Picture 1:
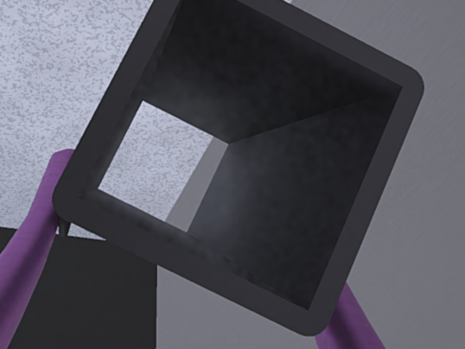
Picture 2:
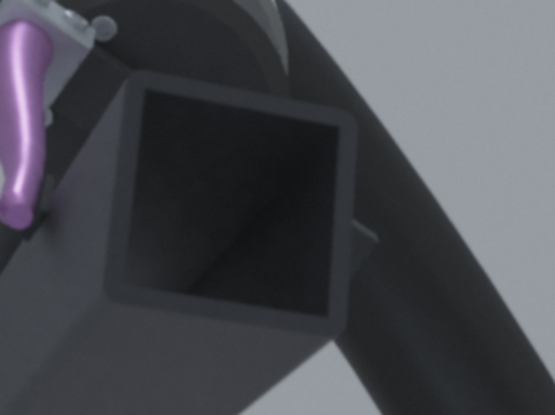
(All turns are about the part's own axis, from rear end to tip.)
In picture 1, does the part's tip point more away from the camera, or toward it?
Away

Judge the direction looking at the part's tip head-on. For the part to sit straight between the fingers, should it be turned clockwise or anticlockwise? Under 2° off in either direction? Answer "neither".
Clockwise

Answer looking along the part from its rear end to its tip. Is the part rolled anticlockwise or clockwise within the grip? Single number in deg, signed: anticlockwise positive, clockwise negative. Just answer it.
-22.2

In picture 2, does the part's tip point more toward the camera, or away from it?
Toward
